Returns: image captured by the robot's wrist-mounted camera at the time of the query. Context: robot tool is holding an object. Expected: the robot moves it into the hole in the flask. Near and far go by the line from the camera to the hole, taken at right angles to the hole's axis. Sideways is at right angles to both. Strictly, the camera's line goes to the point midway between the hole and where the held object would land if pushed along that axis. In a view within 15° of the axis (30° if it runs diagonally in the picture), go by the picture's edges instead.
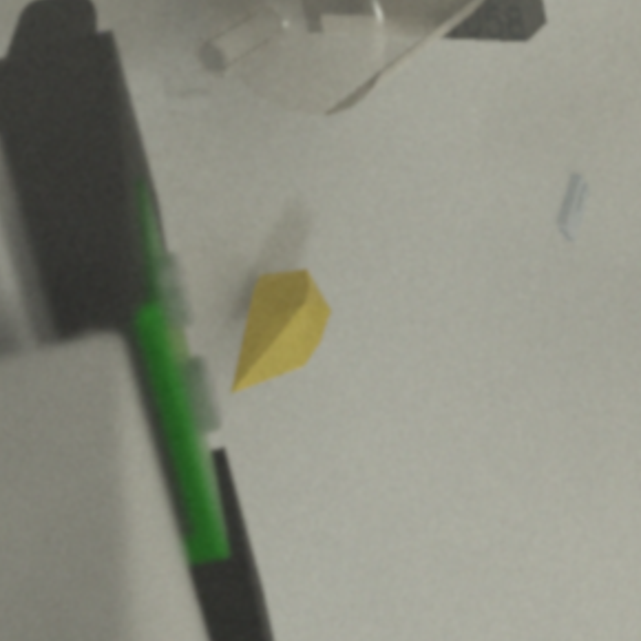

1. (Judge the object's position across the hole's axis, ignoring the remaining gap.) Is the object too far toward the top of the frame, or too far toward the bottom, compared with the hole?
Too far toward the bottom
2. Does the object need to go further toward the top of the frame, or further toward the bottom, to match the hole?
Further toward the top
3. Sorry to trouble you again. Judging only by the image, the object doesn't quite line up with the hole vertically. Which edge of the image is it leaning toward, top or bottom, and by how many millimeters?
Bottom, 6.9 mm
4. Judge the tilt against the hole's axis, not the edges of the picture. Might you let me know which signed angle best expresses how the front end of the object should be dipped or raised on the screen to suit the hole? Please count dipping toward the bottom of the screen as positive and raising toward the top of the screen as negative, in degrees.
-16.1°
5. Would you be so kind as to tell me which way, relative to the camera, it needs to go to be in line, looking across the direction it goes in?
Toward the camera
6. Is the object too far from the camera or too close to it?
Too far from the camera, by 5.7 mm.
